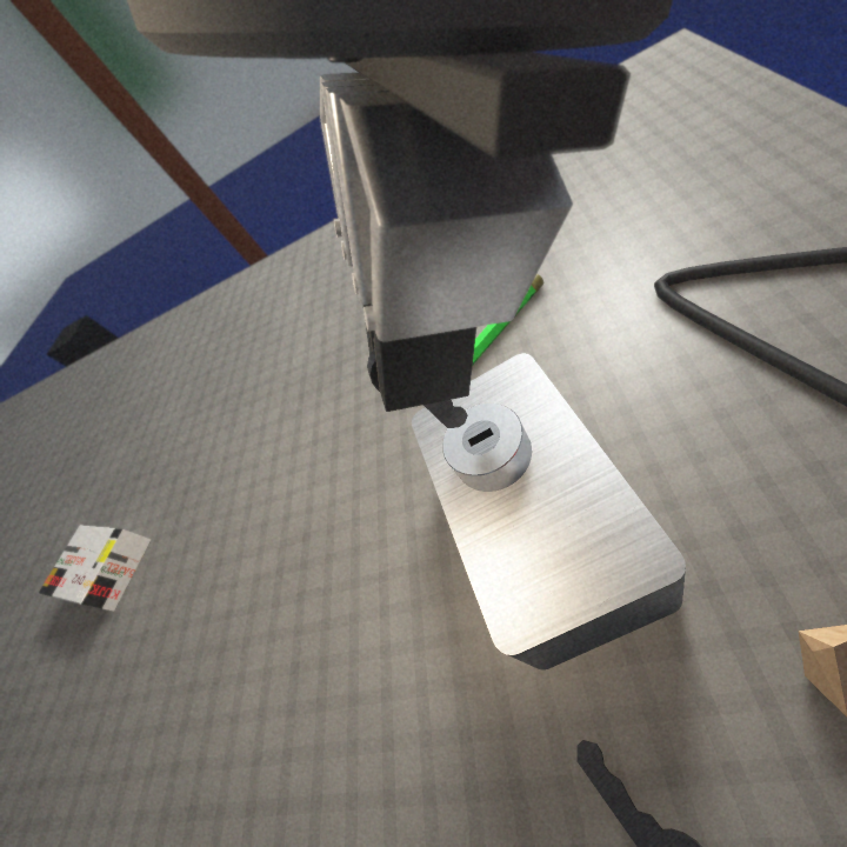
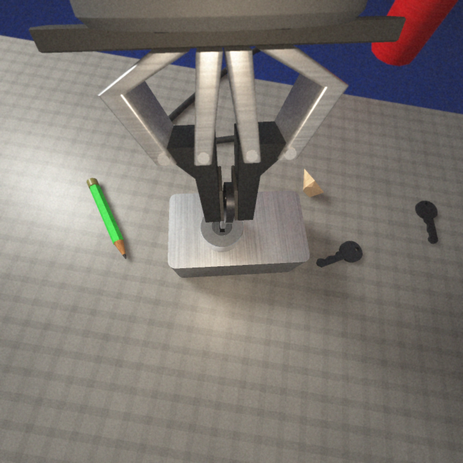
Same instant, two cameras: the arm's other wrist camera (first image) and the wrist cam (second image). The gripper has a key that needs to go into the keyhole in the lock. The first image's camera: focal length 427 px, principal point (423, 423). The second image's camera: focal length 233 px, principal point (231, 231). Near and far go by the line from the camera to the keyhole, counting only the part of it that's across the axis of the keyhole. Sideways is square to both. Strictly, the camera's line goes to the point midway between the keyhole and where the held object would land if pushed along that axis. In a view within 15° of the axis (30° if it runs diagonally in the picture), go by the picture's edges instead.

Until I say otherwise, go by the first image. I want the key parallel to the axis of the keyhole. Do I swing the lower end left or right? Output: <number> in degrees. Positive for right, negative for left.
-6
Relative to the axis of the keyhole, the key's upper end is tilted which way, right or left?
Left
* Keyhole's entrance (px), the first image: (480, 437)
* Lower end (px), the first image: (460, 422)
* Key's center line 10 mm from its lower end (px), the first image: (447, 409)
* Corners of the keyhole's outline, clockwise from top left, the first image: (467, 440), (490, 427), (493, 434), (471, 447)
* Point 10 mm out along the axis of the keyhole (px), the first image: (471, 423)
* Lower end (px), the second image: (222, 223)
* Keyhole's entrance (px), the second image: (222, 226)
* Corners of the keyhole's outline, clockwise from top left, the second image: (219, 220), (224, 219), (224, 232), (219, 232)
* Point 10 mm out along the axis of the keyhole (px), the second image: (222, 220)
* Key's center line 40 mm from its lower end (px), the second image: (228, 200)
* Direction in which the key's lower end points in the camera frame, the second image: [-0.12, 0.25, 0.96]
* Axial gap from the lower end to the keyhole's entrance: 12.7 mm
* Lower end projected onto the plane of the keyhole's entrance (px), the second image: (221, 230)
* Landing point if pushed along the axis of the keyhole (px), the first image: (472, 440)
